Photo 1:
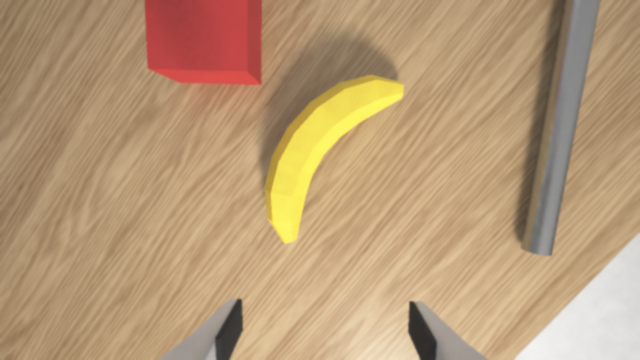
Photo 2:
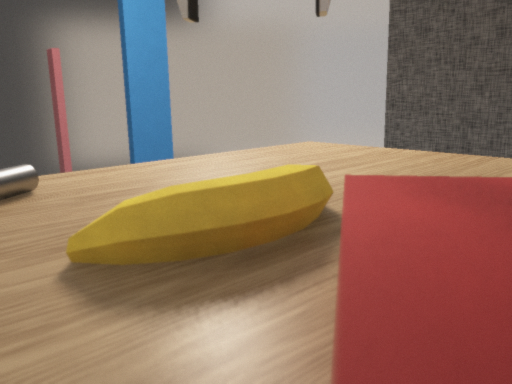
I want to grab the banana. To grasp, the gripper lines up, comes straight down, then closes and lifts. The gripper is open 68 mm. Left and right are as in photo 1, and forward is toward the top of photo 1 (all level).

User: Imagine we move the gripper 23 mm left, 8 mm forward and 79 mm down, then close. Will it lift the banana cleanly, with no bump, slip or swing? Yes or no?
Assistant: No

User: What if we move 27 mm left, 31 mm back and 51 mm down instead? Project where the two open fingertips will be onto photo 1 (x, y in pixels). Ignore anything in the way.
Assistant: [226, 307] and [335, 309]

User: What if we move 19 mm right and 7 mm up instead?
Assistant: [287, 326] and [465, 329]

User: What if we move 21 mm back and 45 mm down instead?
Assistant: [267, 299] and [382, 301]
